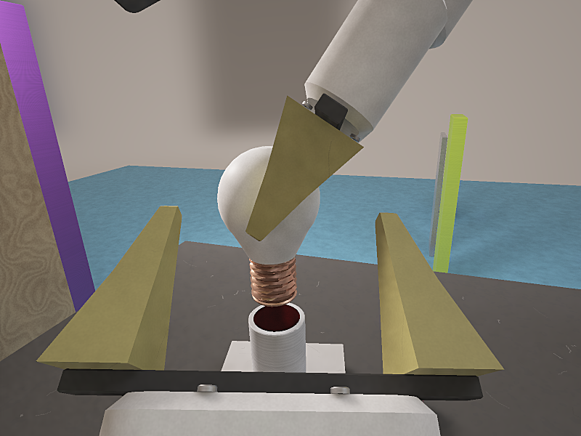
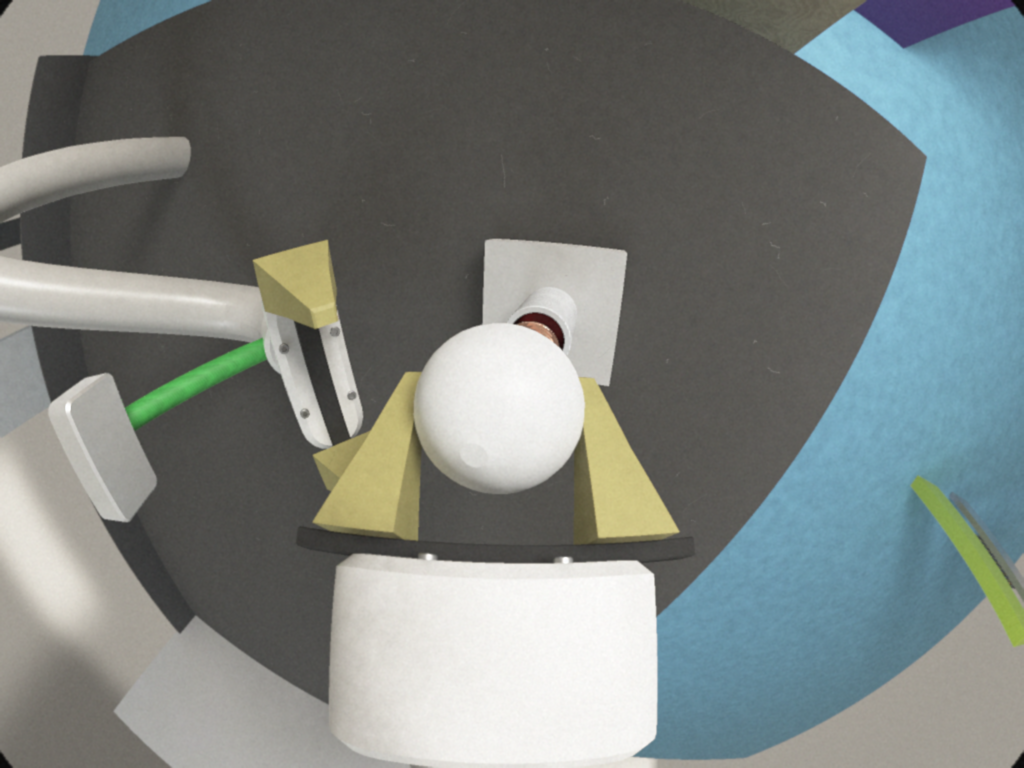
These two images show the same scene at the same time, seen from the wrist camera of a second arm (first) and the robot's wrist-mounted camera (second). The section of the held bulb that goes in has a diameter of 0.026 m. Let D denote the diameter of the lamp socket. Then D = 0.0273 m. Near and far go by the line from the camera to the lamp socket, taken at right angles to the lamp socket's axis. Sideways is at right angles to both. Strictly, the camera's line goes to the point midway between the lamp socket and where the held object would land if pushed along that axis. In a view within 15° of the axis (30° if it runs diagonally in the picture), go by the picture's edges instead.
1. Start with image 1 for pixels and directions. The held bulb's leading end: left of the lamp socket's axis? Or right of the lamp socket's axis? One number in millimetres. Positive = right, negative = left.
-1

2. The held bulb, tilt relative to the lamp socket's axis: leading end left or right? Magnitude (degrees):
0 degrees

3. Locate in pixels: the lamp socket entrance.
(276, 316)

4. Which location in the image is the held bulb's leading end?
(274, 294)

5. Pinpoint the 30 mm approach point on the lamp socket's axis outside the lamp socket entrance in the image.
(274, 271)

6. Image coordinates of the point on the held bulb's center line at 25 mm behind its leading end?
(272, 255)

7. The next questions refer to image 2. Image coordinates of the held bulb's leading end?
(531, 348)

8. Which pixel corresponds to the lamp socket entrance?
(536, 339)

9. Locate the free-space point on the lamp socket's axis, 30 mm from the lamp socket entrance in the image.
(524, 362)

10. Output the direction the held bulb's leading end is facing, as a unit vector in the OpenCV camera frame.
[0.22, -0.40, 0.89]

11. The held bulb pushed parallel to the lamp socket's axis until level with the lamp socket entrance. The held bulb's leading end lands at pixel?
(536, 338)

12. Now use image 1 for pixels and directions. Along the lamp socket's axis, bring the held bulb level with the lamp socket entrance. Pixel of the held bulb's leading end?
(275, 316)
